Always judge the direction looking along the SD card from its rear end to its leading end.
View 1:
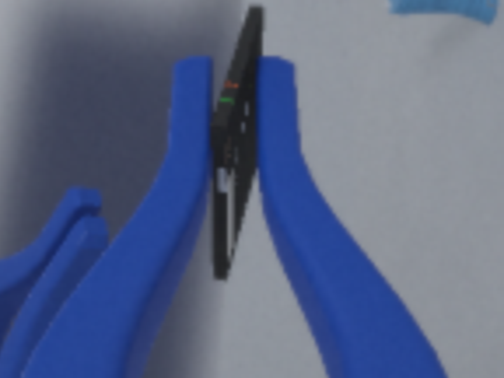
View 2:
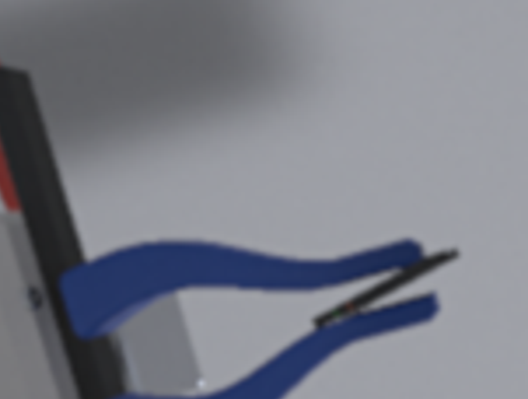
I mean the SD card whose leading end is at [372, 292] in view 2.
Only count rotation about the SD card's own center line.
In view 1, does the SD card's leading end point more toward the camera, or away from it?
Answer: Away
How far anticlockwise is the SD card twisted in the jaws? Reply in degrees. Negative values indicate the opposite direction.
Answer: -12.7
